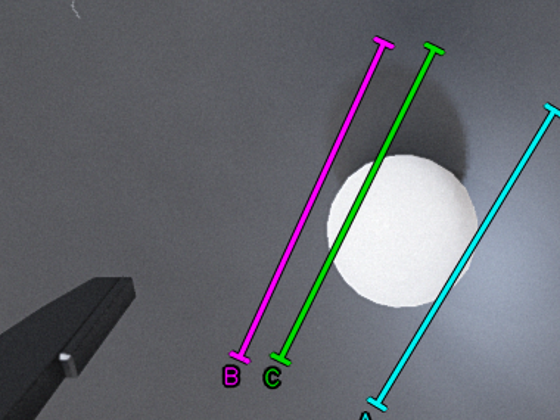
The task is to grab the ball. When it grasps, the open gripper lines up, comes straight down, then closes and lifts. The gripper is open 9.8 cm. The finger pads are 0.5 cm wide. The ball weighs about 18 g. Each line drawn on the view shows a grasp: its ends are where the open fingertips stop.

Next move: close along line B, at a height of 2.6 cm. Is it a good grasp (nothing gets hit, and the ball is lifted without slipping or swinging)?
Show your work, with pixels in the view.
Open fingertips: [239, 357] and [383, 42]
Way in: clear.
Between the pads: nothing. They close 0.4 cm to the side of it.
Answer: No
